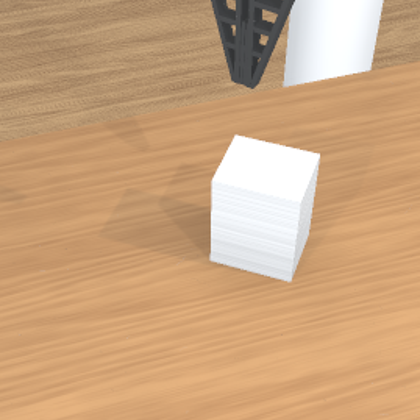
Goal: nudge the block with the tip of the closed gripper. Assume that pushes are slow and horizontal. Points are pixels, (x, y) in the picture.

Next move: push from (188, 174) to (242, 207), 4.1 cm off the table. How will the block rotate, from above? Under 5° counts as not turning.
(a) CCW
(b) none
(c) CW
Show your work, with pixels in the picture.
In the picture, it goes mostly right.
The center of mass is at (263, 209). Projected to the push's height, it's at (263, 203).
The push's line passes below the center of mass.
Pushing right, below the center of mass, turns it counterclockwise.
Answer: a
